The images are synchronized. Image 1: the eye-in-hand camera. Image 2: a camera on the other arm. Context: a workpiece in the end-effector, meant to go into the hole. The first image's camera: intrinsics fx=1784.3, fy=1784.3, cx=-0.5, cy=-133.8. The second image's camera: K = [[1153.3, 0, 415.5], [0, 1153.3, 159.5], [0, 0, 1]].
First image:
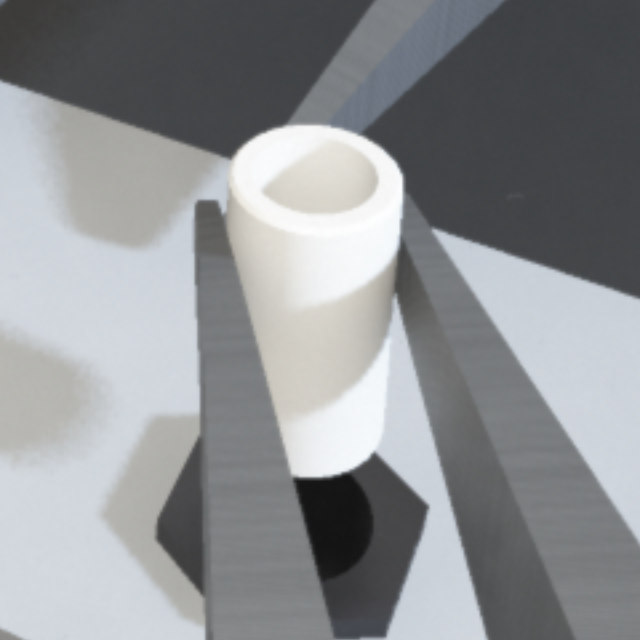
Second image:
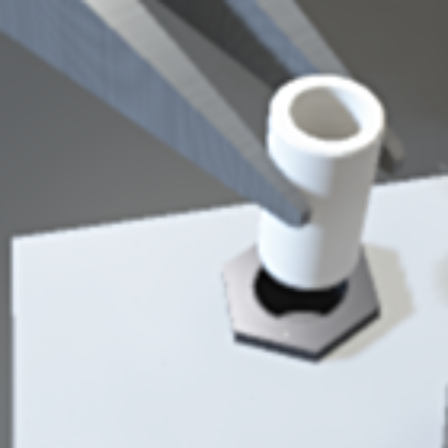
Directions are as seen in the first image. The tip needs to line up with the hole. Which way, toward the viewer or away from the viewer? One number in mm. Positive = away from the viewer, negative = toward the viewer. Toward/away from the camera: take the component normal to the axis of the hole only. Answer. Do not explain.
-3
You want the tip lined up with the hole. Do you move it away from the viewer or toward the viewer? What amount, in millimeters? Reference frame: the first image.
3 mm toward
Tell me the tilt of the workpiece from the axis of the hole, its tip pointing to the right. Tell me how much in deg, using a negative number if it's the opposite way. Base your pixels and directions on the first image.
4
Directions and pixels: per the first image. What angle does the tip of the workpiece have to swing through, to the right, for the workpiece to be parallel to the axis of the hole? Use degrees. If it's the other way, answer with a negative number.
-4
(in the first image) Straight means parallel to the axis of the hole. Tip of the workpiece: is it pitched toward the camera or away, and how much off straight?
Toward, 5°
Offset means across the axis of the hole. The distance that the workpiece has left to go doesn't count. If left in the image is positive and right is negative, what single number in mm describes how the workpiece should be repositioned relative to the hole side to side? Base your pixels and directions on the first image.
-1 mm
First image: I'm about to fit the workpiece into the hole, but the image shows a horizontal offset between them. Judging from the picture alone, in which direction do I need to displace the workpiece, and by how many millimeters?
Right, 1 mm.
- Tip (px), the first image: (302, 415)
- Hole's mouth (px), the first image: (293, 512)
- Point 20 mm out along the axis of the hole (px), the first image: (314, 385)
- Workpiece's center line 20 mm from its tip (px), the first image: (310, 263)
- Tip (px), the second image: (309, 247)
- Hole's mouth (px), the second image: (300, 284)
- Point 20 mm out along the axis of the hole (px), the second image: (298, 203)
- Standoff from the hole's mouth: 12 mm
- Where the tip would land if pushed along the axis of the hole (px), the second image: (310, 294)
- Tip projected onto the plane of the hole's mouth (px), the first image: (290, 489)
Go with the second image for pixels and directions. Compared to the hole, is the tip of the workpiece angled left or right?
Left.
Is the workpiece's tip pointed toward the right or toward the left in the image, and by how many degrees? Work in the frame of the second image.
Toward the left, 6°
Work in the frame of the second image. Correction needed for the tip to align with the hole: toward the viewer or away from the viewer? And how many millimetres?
2 mm away
